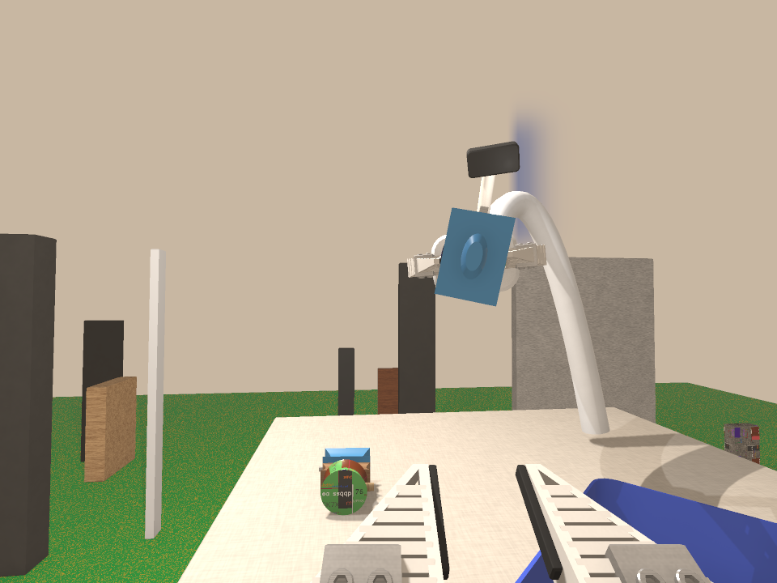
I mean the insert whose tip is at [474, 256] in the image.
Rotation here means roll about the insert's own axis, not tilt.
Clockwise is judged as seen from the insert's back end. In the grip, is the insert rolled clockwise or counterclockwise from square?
Counterclockwise
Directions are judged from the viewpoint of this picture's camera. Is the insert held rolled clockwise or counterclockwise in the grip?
Clockwise
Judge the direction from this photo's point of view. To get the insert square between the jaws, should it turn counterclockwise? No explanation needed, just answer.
Yes
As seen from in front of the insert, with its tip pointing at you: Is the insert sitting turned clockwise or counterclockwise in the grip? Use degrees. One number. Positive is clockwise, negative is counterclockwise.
+16
